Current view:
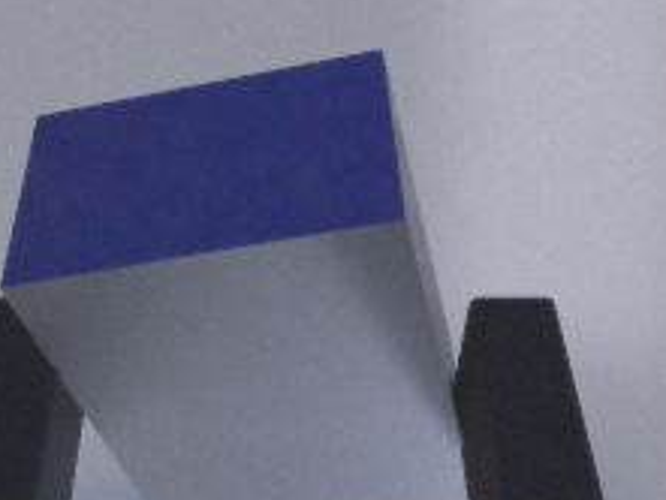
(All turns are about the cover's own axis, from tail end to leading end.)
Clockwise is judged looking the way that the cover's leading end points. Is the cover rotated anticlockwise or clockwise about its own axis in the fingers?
anticlockwise
